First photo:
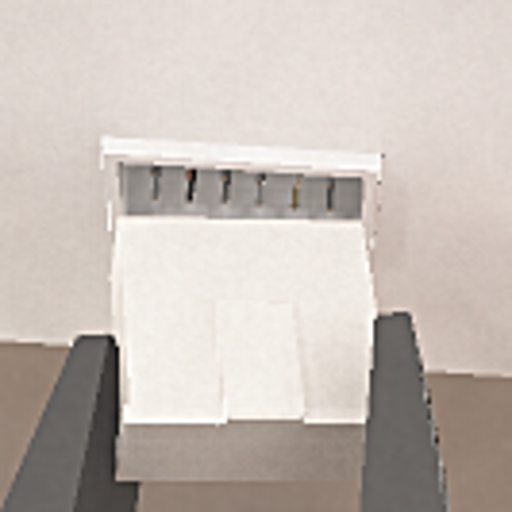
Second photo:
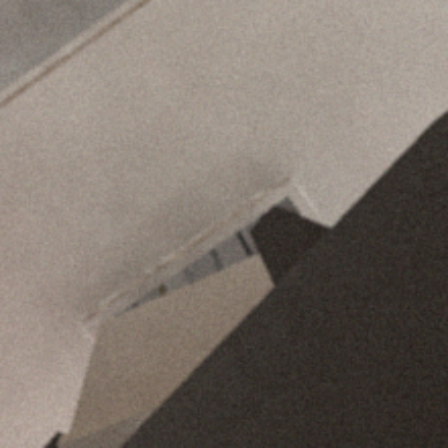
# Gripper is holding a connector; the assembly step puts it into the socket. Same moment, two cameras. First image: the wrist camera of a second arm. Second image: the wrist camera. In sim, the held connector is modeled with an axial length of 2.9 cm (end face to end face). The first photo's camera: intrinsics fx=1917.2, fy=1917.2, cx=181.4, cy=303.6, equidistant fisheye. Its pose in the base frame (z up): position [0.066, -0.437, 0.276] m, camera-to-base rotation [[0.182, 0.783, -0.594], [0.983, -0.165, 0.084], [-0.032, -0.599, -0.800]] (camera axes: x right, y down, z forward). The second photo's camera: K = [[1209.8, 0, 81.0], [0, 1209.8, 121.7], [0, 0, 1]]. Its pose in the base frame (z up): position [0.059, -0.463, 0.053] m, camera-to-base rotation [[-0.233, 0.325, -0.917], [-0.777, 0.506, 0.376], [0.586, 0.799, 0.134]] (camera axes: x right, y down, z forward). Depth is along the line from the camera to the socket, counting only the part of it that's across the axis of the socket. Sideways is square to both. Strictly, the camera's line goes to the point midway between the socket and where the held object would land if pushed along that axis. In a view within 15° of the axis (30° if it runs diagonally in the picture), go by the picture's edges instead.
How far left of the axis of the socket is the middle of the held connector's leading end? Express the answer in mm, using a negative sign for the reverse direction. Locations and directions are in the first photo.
0.0
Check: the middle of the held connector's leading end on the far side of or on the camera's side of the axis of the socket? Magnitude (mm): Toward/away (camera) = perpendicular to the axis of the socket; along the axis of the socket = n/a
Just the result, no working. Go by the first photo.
far side, 0.1 mm
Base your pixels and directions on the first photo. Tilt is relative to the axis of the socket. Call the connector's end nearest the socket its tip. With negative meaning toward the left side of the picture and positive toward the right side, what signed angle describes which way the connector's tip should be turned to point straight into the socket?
+10.1°
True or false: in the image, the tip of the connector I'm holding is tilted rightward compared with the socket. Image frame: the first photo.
False
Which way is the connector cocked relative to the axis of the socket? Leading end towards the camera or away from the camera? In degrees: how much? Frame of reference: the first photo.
away, 1.4 degrees
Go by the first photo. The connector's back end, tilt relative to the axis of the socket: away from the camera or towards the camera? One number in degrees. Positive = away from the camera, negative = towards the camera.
-1.4
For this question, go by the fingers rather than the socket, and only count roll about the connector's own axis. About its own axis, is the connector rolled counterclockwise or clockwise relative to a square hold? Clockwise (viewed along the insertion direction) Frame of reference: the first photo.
clockwise
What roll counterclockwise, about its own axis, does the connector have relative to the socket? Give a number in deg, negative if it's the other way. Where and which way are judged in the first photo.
-8.1
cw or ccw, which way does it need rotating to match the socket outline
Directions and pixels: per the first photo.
ccw
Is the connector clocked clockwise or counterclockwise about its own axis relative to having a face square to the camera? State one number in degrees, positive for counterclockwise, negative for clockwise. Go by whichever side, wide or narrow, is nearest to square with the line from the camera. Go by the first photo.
-11.4
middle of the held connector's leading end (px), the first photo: (234, 247)
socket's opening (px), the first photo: (240, 201)
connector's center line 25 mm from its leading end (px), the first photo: (254, 425)
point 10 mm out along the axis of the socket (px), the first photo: (232, 268)
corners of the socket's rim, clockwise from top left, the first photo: (117, 162), (364, 178), (360, 240), (122, 224)
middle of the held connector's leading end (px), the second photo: (225, 315)
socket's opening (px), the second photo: (219, 298)
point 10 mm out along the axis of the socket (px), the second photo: (228, 324)
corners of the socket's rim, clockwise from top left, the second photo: (98, 327), (288, 195), (340, 269), (151, 398)
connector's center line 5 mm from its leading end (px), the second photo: (224, 333)
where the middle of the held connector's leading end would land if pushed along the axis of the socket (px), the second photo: (218, 297)
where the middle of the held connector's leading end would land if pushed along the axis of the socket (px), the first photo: (240, 202)
